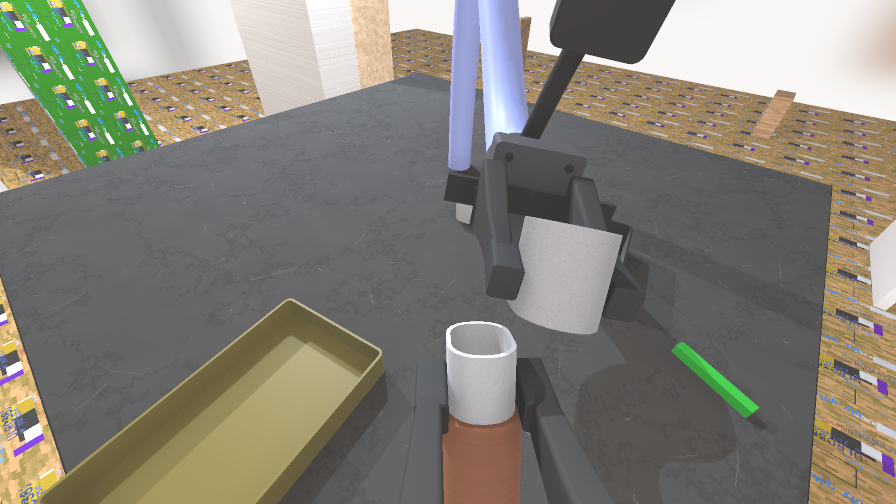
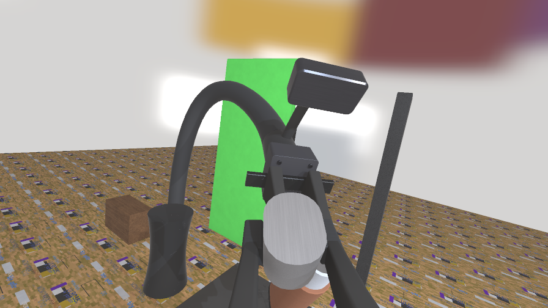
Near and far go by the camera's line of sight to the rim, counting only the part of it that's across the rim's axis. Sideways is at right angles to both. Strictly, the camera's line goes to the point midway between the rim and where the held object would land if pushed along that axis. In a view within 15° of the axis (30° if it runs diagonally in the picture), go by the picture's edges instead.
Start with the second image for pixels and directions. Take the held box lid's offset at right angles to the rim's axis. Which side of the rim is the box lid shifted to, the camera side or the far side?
The camera side, 22.5 mm.
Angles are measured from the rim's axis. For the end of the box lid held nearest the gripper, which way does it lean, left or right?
left
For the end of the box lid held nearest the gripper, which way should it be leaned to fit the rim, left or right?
right
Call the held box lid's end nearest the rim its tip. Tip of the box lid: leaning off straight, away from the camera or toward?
Away
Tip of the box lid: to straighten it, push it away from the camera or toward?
Toward
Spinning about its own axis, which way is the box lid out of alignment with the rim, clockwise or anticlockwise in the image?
It's out clockwise.
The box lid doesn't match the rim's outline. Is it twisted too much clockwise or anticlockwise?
clockwise
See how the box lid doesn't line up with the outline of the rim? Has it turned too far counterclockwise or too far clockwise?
clockwise
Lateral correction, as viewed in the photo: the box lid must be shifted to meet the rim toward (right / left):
Right
